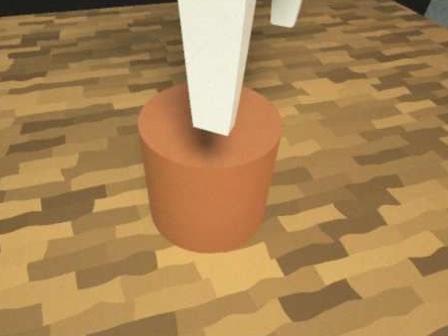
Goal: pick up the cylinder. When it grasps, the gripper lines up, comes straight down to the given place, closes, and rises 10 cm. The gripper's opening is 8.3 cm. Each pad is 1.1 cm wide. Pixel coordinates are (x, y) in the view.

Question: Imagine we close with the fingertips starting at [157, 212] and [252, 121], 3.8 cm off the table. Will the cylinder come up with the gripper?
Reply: Yes
